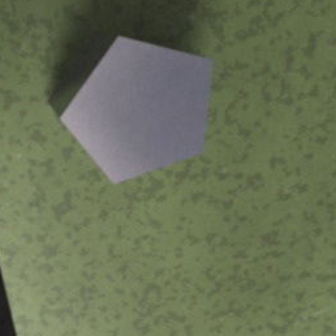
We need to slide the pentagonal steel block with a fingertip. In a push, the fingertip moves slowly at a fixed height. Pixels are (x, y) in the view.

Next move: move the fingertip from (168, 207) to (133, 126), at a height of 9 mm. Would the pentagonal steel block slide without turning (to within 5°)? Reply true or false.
true
